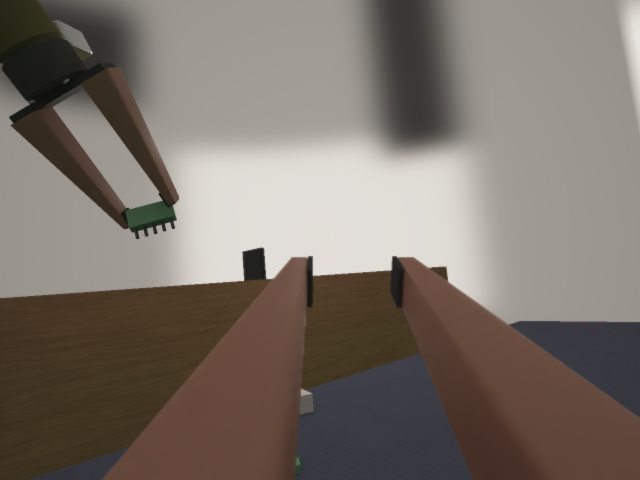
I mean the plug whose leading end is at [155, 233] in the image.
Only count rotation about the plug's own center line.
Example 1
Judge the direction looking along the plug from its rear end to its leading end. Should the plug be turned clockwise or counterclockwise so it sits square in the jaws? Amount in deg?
clockwise, 23.5 degrees
